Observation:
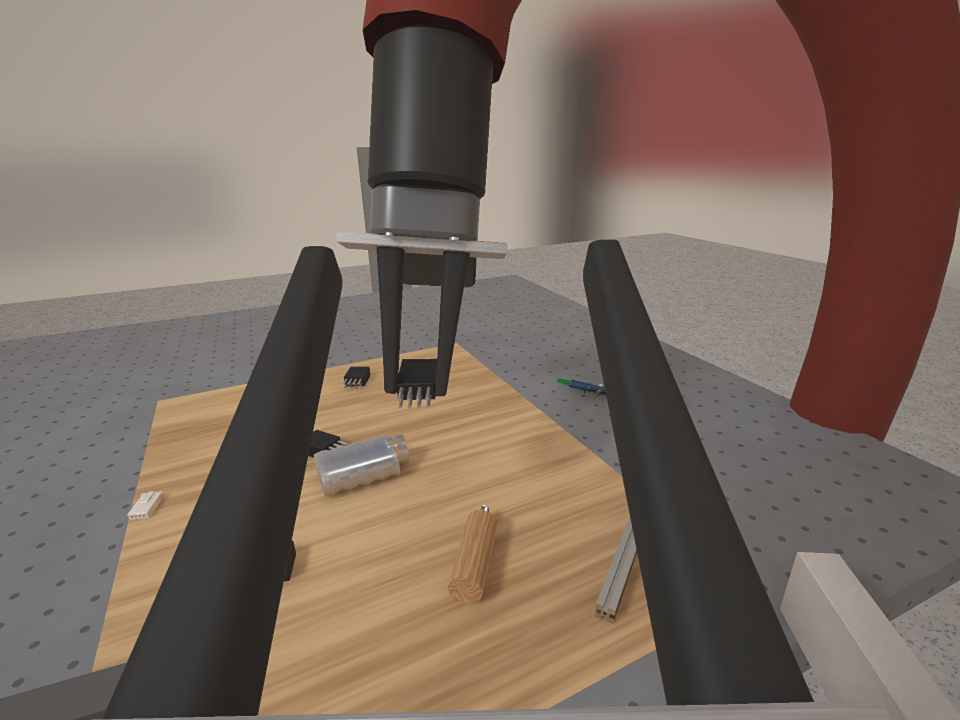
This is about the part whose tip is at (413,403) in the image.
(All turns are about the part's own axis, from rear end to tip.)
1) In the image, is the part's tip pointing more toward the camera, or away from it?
Toward
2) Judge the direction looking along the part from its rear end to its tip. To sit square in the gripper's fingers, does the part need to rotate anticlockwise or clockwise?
Anticlockwise
